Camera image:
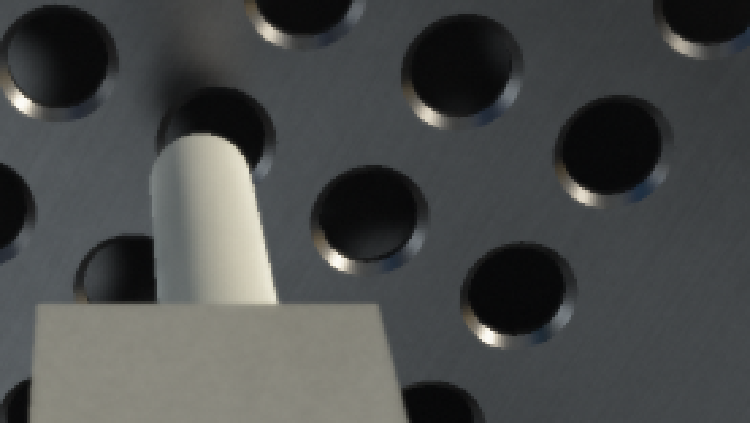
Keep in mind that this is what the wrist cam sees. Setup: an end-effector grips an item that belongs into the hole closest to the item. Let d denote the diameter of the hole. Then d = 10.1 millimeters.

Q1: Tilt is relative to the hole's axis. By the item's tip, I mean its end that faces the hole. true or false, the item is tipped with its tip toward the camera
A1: false

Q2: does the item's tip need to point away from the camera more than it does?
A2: no

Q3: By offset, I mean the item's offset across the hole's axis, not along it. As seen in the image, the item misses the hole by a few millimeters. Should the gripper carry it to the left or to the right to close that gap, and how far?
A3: To the right, 2 mm
